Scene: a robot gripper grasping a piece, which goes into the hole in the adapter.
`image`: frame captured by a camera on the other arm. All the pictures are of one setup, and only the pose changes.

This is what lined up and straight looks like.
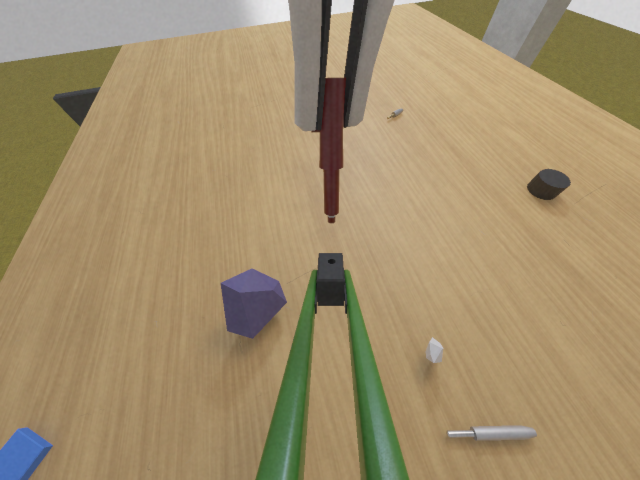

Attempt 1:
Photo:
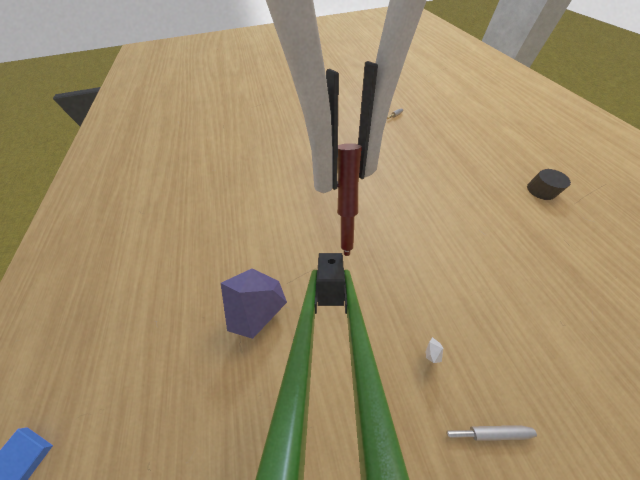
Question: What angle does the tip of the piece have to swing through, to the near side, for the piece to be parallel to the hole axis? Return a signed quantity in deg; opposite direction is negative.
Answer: 2
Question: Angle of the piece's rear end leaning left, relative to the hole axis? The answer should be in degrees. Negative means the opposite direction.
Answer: 1
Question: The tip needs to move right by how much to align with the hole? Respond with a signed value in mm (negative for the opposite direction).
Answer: -7.7

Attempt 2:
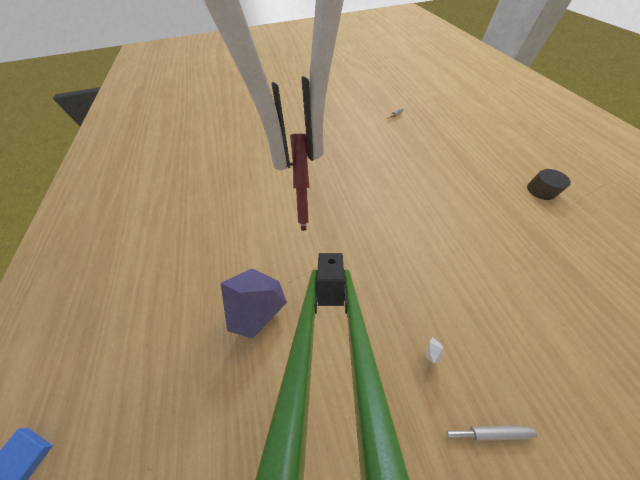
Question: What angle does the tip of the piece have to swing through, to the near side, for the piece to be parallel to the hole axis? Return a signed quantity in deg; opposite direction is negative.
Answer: -20
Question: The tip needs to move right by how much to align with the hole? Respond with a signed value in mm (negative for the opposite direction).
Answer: 14.6

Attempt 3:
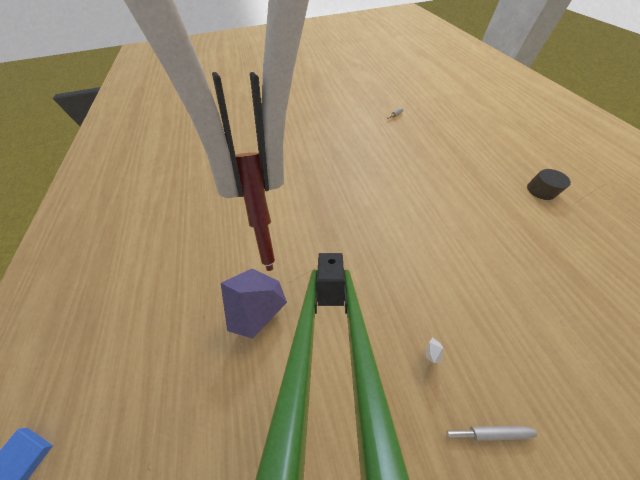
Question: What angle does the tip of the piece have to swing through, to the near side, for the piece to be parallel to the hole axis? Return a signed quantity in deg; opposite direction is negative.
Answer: -5
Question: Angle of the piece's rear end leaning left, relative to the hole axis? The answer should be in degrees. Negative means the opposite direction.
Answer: 1
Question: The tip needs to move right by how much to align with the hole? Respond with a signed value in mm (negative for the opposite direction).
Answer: 30.9

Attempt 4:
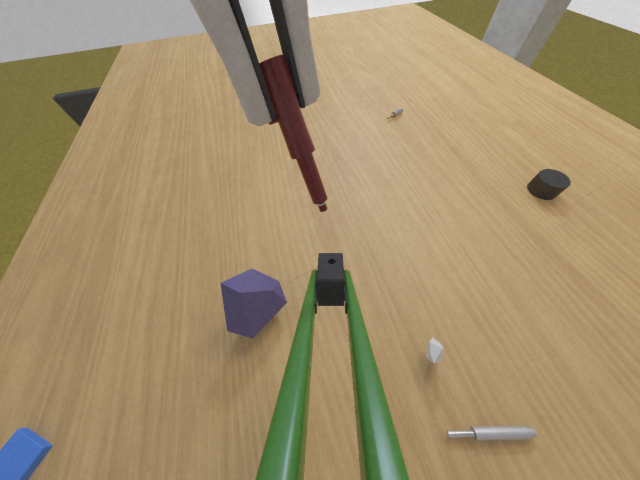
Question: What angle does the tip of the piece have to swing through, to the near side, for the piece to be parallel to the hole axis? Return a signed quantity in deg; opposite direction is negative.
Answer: 3
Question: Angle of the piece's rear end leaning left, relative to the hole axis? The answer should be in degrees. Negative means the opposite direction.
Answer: 17
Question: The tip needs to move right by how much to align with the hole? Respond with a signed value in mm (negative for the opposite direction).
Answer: 3.4

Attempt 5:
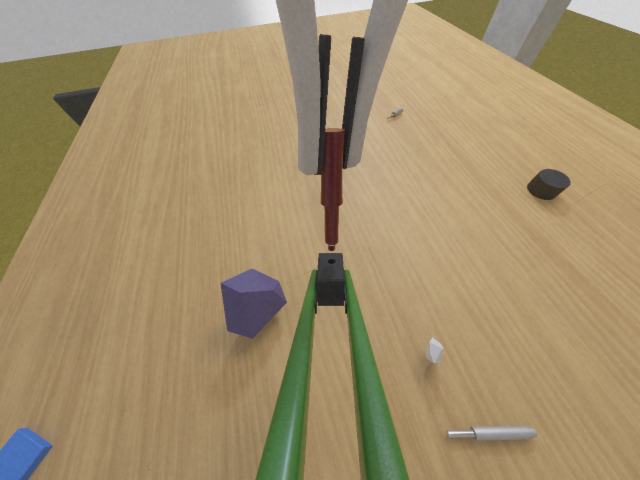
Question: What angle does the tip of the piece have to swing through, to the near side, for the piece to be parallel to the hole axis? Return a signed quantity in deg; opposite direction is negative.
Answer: 0
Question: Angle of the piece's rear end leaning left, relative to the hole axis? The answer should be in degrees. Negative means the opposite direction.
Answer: 0
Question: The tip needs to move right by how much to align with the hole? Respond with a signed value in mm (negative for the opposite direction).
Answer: 0.0

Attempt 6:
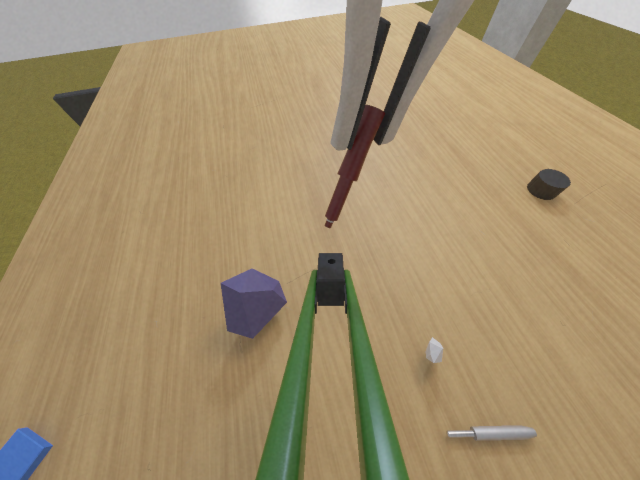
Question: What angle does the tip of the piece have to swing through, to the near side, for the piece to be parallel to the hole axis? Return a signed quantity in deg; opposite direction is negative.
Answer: -11
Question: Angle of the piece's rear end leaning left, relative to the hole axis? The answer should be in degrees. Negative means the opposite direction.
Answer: -21
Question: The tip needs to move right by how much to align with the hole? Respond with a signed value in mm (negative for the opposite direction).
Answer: 1.8

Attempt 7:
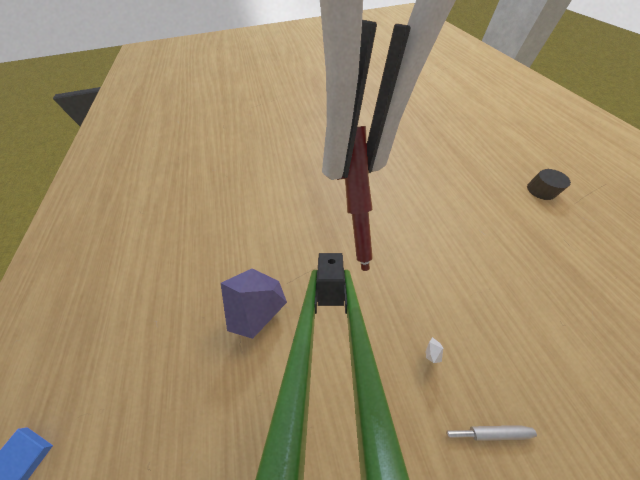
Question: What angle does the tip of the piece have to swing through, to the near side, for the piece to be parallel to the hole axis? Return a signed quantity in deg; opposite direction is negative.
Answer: -14
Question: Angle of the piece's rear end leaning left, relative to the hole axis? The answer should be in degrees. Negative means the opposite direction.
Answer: 9
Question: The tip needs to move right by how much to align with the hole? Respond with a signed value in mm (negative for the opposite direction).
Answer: -15.5
